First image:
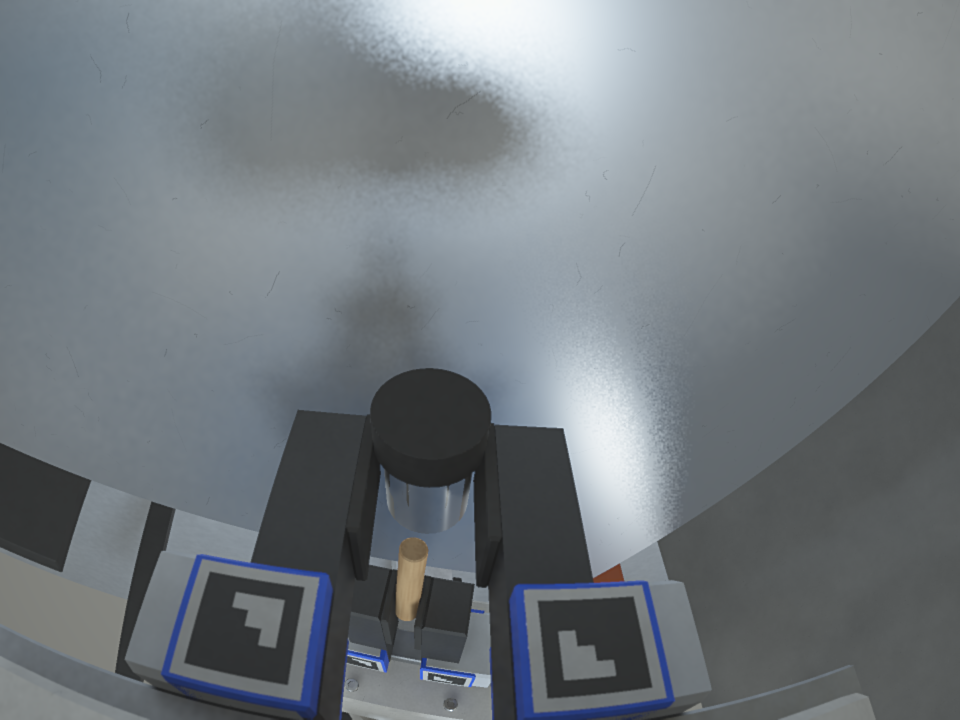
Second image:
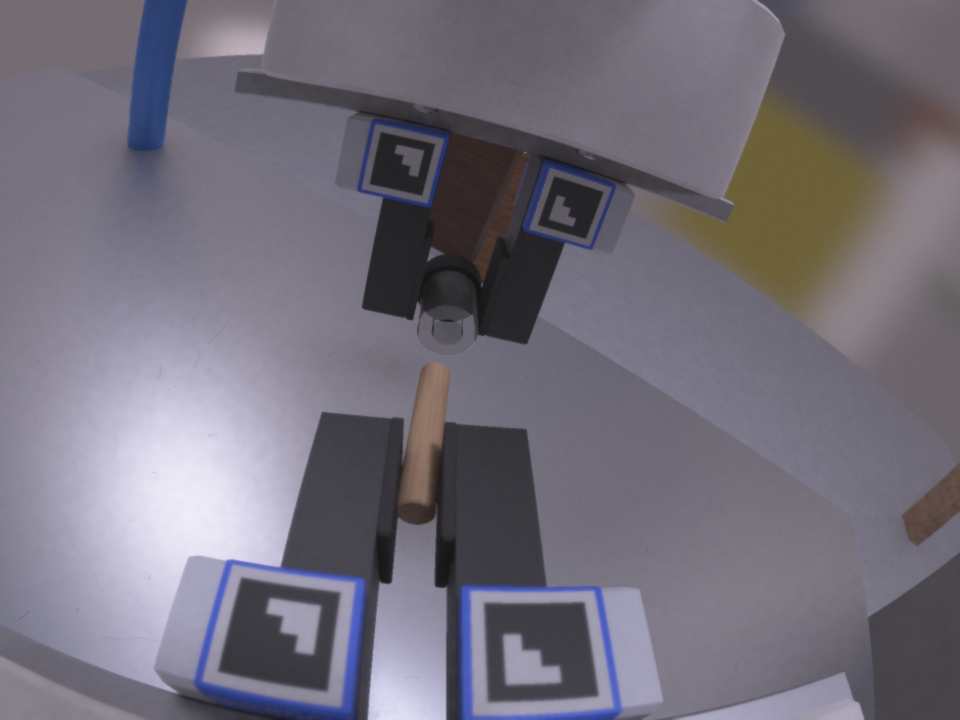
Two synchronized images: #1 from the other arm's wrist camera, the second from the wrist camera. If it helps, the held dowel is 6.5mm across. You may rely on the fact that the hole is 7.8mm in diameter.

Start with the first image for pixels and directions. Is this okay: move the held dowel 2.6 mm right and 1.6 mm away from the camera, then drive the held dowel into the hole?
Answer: No. Swing the held dowel's tail end 4 degrees right and 3 degrees away from the camera, pivoting on its tip. Then make that move, and slide it straight in.
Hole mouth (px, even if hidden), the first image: (427, 499)
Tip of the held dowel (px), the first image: (413, 549)
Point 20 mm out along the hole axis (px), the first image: (425, 545)
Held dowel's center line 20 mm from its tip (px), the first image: (409, 585)
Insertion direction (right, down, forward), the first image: [0.10, -0.74, -0.67]
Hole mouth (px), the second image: (447, 332)
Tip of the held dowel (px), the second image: (435, 373)
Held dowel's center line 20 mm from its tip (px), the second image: (425, 437)
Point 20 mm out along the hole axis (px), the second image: (444, 385)
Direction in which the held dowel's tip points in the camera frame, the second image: [0.02, -0.56, 0.83]
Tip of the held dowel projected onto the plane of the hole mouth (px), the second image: (438, 324)
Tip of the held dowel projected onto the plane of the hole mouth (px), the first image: (413, 506)
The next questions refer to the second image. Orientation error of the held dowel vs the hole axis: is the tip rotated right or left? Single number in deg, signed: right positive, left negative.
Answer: +3
